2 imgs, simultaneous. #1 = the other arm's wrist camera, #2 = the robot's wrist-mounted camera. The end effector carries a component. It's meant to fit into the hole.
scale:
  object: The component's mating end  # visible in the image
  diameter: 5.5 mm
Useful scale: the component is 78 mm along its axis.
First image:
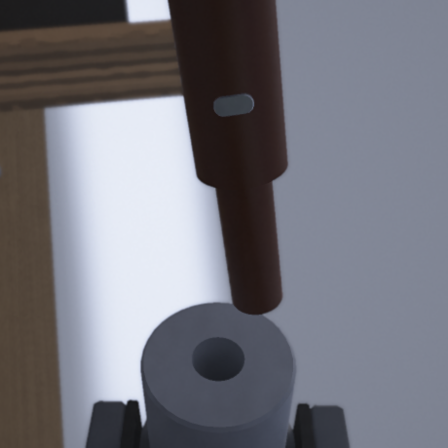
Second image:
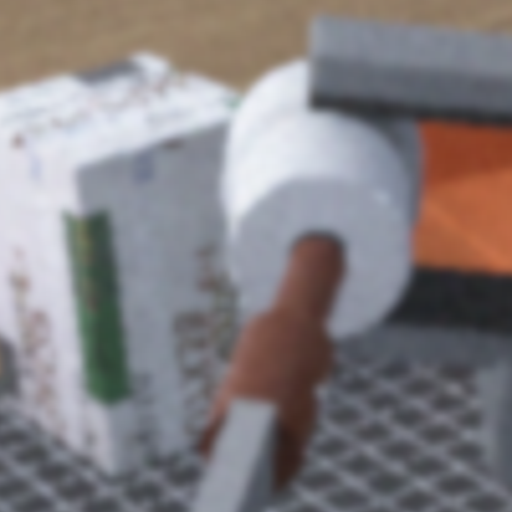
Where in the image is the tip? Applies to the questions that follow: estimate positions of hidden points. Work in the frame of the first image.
(257, 298)

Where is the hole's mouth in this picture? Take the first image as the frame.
(218, 358)

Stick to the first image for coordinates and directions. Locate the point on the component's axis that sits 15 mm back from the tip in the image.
(242, 173)

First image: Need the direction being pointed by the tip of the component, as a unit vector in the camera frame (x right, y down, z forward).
[0.14, 0.86, 0.49]

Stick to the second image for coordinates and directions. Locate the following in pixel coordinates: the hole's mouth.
(319, 258)

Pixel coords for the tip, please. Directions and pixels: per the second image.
(320, 261)

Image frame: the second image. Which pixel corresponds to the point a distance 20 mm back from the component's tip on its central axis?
(279, 375)

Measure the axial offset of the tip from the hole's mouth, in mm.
10.3

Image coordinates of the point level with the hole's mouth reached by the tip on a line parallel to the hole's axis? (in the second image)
(322, 220)

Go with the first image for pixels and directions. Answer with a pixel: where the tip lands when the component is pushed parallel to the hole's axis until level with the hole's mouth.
(253, 358)

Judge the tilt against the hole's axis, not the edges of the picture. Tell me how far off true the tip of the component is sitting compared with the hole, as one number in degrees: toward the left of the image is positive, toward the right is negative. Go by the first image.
-8°

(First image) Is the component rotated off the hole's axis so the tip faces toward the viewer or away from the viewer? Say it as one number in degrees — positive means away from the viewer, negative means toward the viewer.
-8

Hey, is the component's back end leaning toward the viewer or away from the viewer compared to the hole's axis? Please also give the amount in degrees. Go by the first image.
8 degrees away

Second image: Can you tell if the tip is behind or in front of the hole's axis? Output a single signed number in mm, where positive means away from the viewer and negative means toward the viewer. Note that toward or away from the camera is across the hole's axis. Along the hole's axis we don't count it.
-4.1

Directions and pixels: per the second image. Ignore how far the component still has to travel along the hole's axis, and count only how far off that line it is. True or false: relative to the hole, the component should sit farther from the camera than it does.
True
